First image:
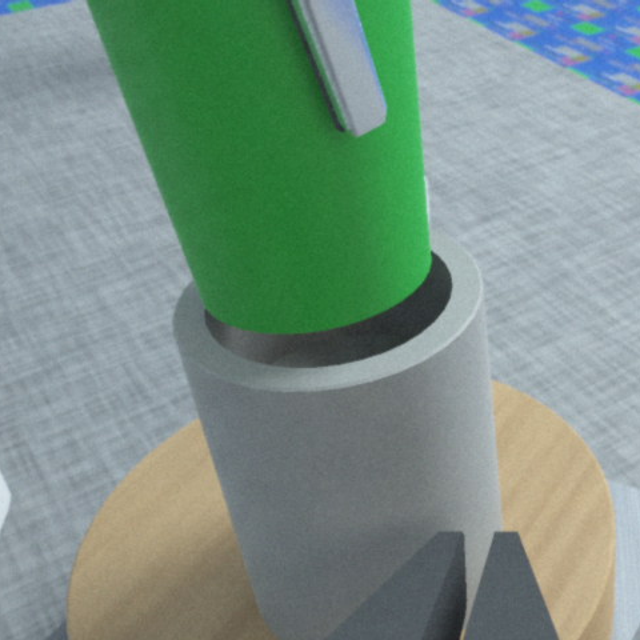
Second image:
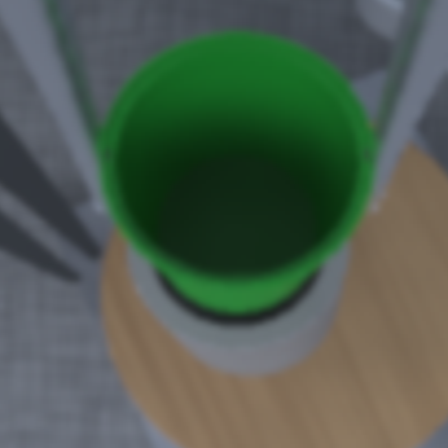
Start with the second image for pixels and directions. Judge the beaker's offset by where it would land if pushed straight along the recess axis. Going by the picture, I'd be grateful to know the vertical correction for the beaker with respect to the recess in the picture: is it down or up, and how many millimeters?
Down, 1.3 mm
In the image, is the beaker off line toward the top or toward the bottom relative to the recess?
Toward the top
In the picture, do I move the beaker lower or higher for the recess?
Move it lower in the picture.
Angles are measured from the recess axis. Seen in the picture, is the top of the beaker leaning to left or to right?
right
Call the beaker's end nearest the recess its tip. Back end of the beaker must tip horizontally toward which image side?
Left
